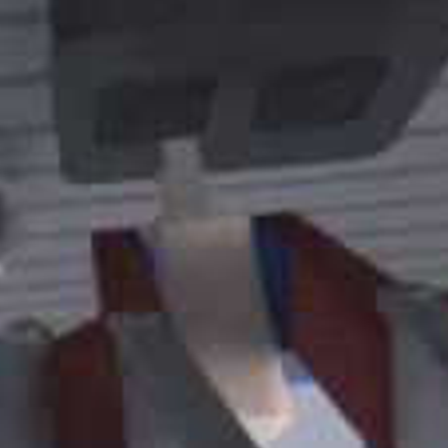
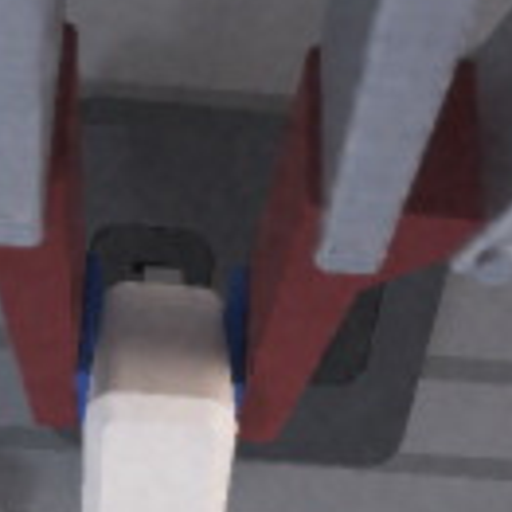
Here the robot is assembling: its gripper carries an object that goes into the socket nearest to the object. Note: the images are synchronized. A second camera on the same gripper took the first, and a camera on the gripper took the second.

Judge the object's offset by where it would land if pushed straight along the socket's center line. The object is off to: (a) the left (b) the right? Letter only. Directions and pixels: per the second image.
b
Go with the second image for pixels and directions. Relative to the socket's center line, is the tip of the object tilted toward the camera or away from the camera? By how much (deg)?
Toward, 2°
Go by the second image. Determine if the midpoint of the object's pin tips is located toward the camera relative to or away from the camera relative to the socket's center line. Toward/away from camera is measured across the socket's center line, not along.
Toward
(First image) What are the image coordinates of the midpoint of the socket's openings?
[152, 112]
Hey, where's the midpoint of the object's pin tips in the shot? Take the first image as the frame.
[174, 152]
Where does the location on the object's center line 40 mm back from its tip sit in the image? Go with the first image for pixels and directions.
[211, 357]
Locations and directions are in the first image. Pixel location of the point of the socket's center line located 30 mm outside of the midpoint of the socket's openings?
[174, 251]
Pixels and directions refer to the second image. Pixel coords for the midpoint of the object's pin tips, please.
[160, 305]
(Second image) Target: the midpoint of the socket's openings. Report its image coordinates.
[147, 301]
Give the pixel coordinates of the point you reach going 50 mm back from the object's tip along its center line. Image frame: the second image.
[156, 463]
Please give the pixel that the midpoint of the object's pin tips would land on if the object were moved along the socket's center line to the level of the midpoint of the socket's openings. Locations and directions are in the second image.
[161, 281]
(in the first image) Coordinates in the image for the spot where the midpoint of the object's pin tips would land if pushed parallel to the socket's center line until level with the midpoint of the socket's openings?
[166, 101]
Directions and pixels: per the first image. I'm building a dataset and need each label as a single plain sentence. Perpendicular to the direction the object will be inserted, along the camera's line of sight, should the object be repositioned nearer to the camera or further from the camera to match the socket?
It should be repositioned further from the camera.
